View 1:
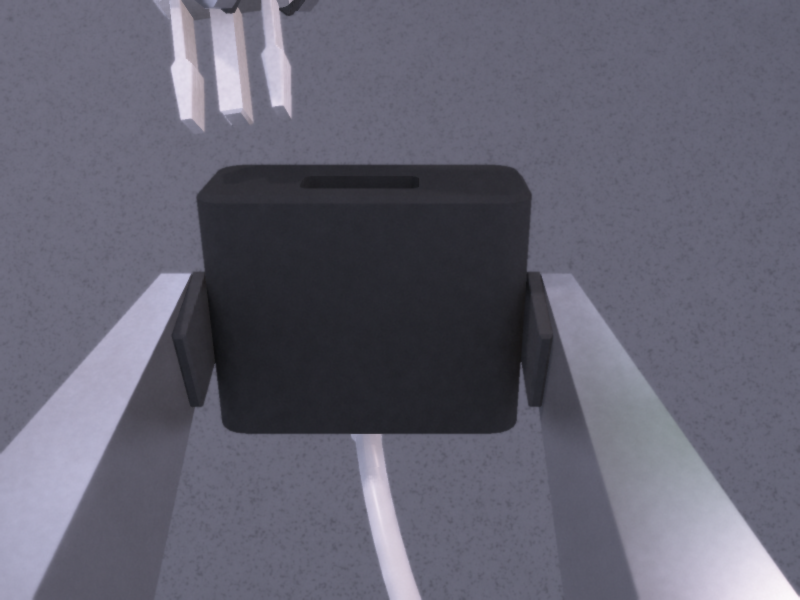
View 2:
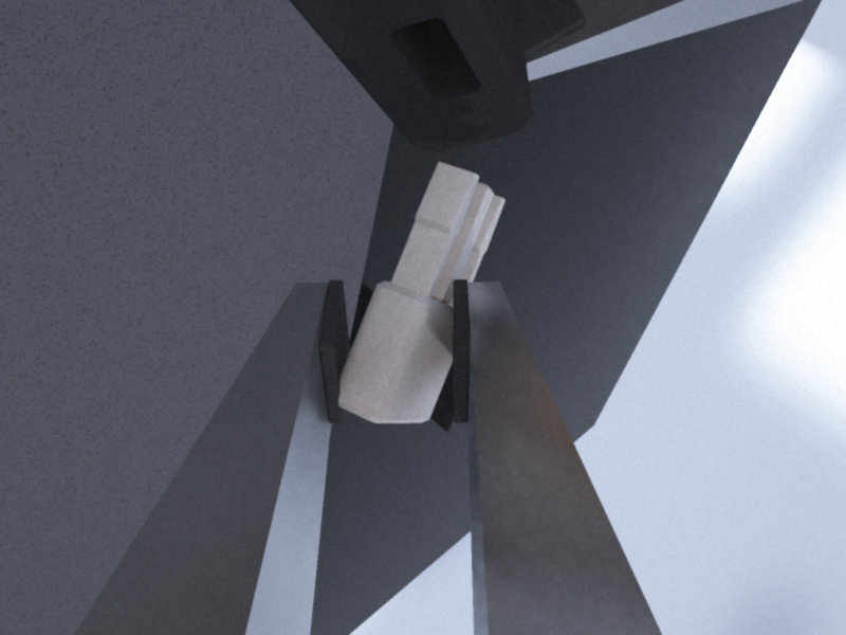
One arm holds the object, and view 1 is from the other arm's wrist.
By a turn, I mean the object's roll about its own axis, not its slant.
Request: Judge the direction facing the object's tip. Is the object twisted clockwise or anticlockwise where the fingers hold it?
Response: clockwise

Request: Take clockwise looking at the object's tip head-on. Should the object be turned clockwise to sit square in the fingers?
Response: no

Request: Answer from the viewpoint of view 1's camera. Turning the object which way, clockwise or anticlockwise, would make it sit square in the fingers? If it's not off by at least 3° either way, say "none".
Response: anticlockwise
